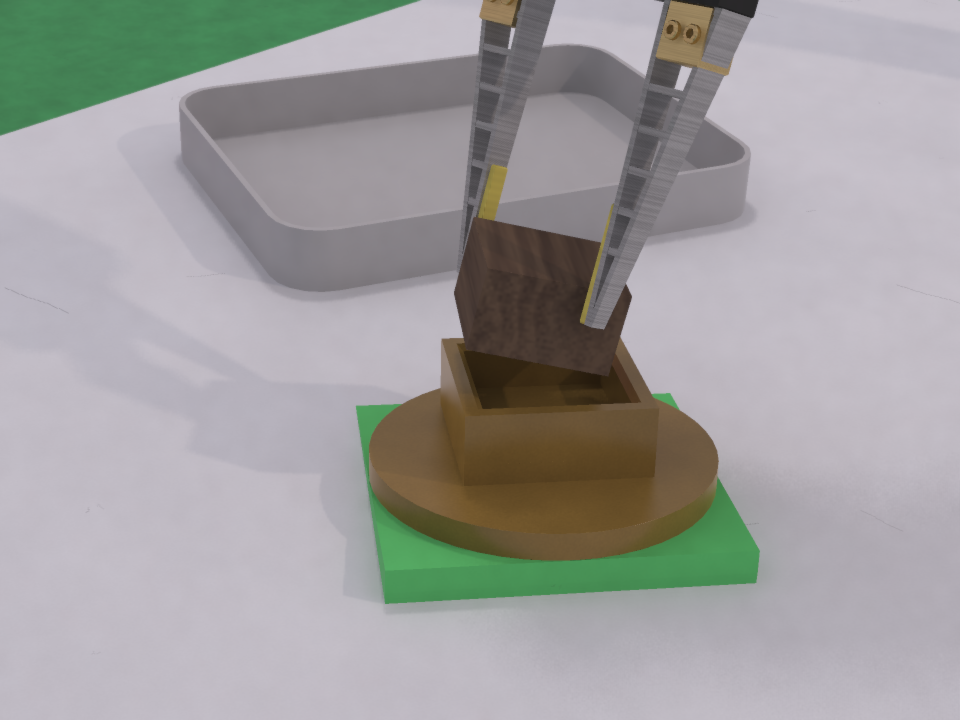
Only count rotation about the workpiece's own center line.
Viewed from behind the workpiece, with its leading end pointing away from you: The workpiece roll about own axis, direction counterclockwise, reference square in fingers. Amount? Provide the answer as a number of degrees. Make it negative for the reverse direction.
-30

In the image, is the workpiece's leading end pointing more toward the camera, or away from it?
Away
